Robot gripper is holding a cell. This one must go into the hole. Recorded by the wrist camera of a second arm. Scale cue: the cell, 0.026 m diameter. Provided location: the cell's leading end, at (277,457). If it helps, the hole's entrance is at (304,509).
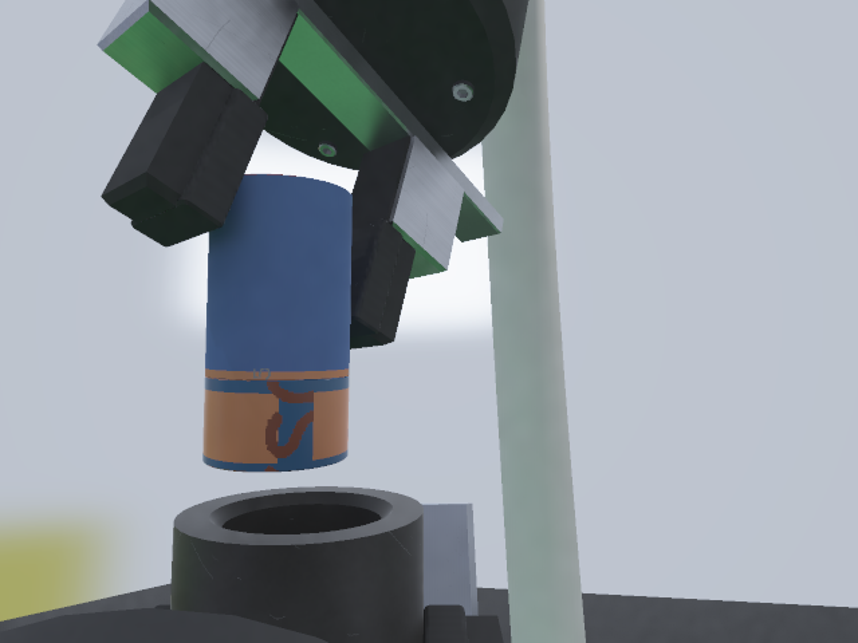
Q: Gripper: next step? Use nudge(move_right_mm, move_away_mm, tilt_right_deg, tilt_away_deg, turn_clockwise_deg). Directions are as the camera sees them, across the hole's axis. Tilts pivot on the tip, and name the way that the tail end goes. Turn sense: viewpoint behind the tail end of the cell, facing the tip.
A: nudge(4.9, -5.9, 0, 3, 0)
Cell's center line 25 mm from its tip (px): (280,323)
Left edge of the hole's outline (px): (222,514)
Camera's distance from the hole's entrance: 11.1 cm
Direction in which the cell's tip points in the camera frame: [-0.01, 1.00, -0.04]
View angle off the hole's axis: 77.3°
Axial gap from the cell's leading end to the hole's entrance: 8 mm
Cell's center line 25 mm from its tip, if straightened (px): (280,323)
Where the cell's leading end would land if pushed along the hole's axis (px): (276,503)
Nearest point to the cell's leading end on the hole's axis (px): (305,461)
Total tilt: 3.3°
